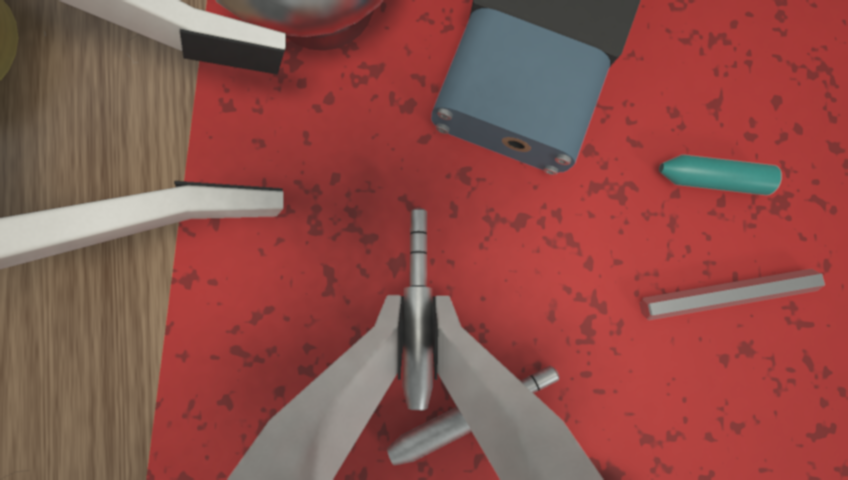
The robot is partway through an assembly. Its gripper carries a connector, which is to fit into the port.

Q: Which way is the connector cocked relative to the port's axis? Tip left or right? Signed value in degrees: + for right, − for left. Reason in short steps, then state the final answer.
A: Tip at (418, 209)
50 mm back along its center line: (417, 344)
If it were straight, that would be at (369, 334)
The difference has a component of 49.3 px right
At about 2.77 px/mm, that's 49.3 / 2.77 = 17.8 mm
Its back end leans asin(17.8 / 50) = 21° that way, so its tip points left
=> -21
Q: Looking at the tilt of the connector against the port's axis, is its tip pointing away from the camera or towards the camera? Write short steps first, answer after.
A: If it were straight, the connector would be seen about 80° from end-on
It's seen about 73° from end-on
Its back end leans 80 - 73 = 7° towards the camera, so its tip points away from the camera
=> Away
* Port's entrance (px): (516, 144)
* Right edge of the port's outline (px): (524, 147)
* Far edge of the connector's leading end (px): (418, 211)
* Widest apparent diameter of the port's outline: 18 px
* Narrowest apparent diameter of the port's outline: 7 px
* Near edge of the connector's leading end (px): (418, 208)
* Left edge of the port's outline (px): (507, 141)
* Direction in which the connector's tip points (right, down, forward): [0.00, -0.97, 0.23]
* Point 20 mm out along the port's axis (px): (498, 192)
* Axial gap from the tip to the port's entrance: 37.2 mm
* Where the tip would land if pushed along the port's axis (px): (453, 122)
